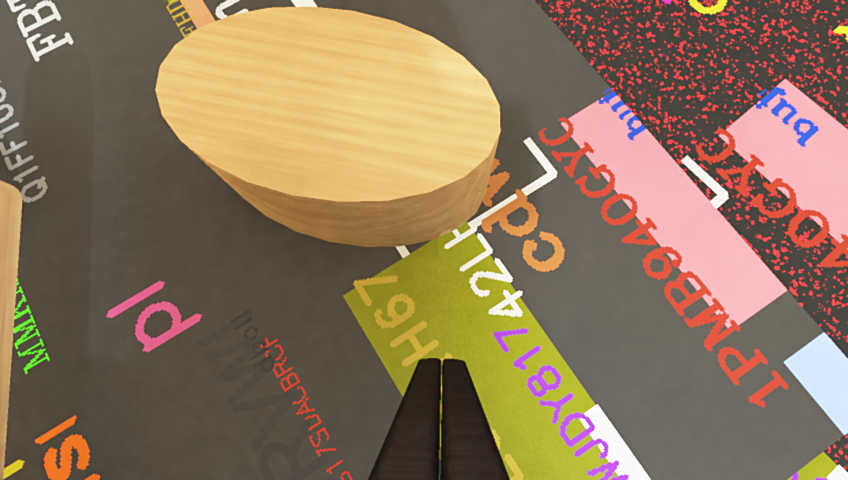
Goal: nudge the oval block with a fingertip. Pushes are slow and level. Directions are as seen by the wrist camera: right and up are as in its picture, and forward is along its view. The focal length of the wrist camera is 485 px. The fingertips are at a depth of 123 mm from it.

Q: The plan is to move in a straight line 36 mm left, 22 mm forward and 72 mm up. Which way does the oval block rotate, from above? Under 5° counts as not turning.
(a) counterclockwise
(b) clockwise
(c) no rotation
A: c
